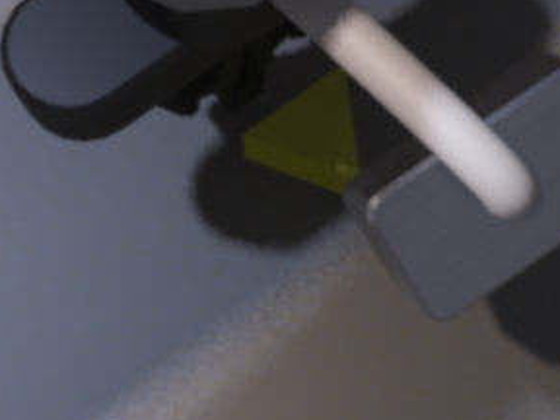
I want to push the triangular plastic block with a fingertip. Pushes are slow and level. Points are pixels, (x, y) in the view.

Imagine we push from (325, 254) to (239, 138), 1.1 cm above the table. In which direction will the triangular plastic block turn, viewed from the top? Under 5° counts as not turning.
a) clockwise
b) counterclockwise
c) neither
a
